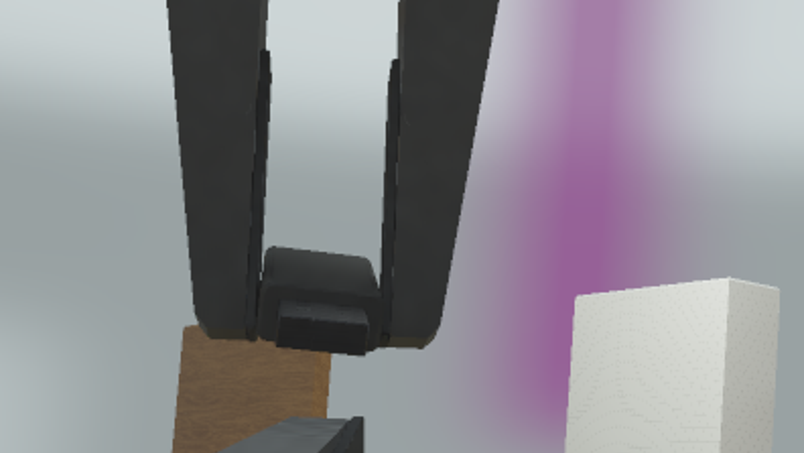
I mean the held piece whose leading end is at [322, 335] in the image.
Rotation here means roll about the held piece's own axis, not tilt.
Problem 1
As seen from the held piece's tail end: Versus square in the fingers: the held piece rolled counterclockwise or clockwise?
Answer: Counterclockwise
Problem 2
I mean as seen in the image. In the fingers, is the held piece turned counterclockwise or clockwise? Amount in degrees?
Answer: Clockwise, 4°
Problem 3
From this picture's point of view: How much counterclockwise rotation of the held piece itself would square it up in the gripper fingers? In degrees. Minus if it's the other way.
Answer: 4
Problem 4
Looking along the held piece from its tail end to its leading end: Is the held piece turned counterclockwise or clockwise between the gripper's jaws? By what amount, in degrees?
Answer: Counterclockwise, 4°
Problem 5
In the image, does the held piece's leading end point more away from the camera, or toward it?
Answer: Toward
